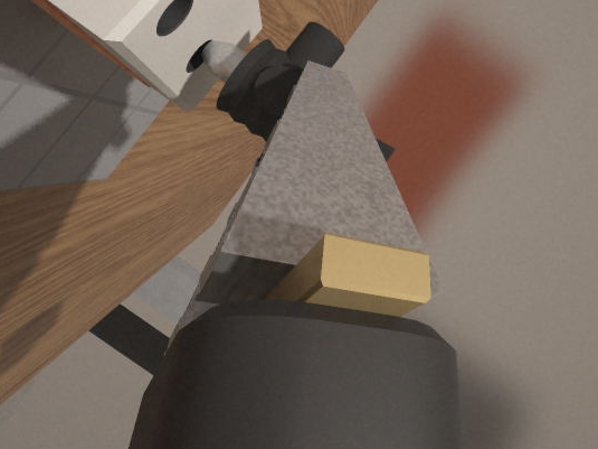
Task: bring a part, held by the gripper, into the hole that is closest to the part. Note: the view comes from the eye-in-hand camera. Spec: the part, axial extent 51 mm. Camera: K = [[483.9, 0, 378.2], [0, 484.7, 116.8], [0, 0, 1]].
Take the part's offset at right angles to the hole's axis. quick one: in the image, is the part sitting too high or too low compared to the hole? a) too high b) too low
a
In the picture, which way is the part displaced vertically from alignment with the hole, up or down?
Up
